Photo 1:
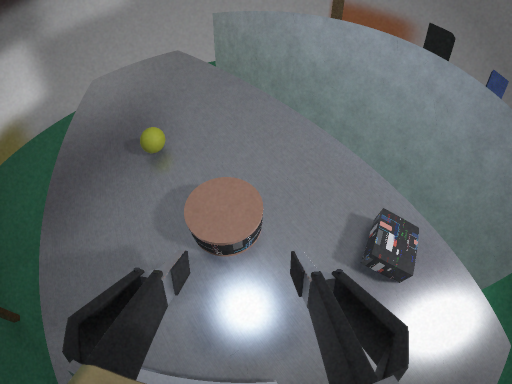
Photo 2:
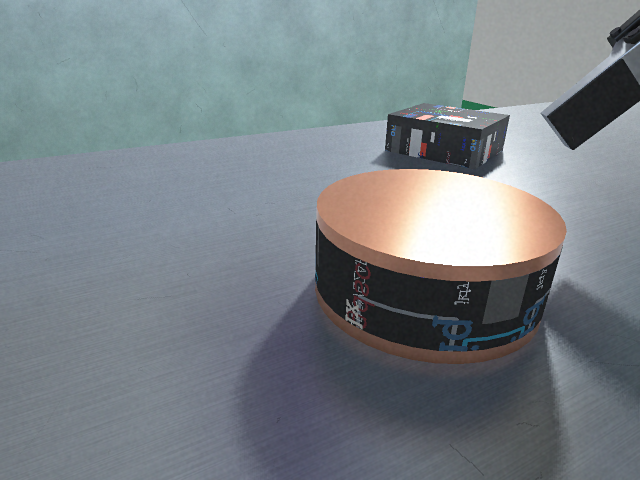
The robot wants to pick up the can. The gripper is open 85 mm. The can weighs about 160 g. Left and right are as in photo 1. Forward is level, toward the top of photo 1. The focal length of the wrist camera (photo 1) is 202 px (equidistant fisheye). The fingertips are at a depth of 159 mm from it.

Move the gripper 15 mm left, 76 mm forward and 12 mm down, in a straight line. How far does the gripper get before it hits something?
About 46 mm

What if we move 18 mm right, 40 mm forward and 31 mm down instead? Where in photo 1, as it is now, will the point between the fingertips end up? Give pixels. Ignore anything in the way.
[259, 237]

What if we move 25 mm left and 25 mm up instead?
[202, 251]

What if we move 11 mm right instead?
[252, 264]

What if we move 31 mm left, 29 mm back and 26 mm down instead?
[205, 300]

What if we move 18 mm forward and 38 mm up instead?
[237, 222]

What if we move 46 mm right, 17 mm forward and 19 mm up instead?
[296, 235]

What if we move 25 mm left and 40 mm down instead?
[216, 275]

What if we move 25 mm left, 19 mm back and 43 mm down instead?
[216, 293]
